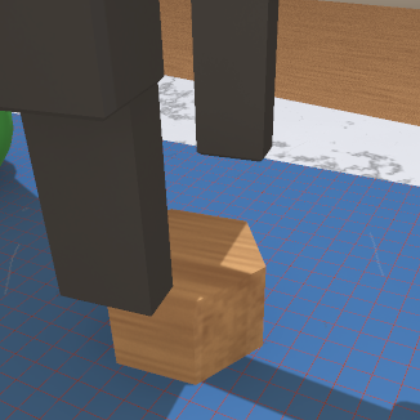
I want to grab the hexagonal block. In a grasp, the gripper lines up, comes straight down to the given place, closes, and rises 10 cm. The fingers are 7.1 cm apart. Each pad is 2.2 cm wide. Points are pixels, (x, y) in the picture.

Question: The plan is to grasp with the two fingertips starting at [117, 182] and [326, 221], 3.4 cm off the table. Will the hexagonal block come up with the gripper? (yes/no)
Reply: no
